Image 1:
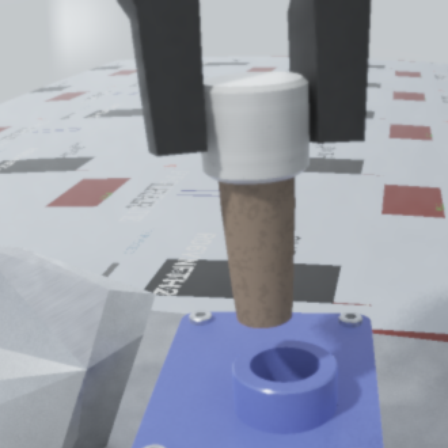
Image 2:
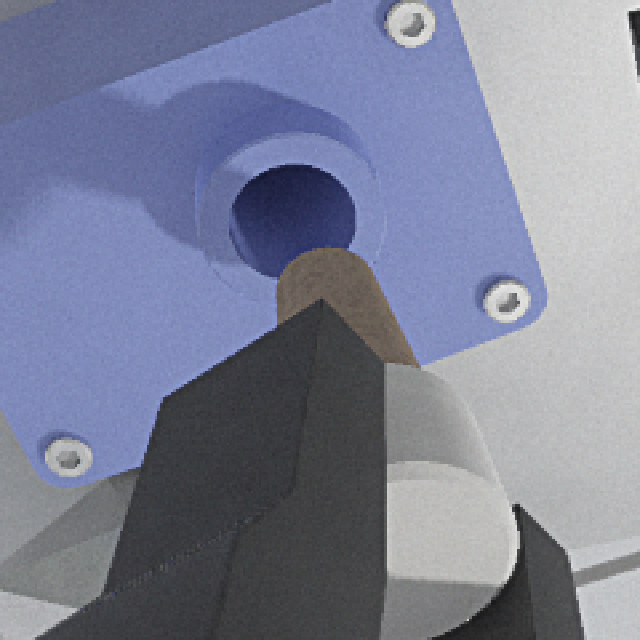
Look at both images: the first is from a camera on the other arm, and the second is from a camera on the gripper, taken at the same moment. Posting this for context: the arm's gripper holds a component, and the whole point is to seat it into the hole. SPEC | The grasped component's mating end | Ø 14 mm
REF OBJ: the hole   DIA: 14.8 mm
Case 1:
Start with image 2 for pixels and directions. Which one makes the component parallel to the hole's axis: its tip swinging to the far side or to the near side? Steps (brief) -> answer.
If it were straight, the component would be seen about 28° from end-on
It's seen about 30° from end-on
Its rear end leans 30 - 28 = 2° to the far side, so its tip points to the near side
Final answer: Far side

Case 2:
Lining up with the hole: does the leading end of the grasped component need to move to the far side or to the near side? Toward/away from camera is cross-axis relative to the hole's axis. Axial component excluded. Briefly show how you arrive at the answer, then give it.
Image 2: tip at (326, 293), hole at (292, 223)
Image 1: tip at (264, 315), hole at (284, 364)
Let g be the gap along the axis, d the offset away from image 2's camera, and s the offset to the right in image 2
s ≈ 1.9 mm
In image 2 it looks 8.2 mm out along the axis: 0.42 g + 0.91 d - 0.01 s = 8.2
In image 1 it looks 9.7 mm out along the axis: 0.87 g + 0.1 d - 0.49 s = 9.7
Solving: g = 11.8 mm, d = 3.6 mm
Final answer: Near side

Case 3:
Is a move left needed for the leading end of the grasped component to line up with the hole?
Yes

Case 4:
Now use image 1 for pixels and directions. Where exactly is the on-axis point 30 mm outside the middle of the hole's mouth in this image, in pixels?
(283, 227)

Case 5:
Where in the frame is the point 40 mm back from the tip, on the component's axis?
(253, 116)

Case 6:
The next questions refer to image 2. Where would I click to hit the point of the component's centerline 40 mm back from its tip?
(389, 515)

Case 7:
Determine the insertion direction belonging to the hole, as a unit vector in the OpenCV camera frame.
[-0.14, -0.30, 0.94]

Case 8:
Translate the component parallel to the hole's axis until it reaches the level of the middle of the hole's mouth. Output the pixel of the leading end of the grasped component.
(315, 246)

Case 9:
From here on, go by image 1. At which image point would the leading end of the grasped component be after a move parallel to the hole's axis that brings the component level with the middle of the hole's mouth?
(266, 367)

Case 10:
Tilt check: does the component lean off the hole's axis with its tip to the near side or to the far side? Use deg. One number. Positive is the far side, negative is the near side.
1
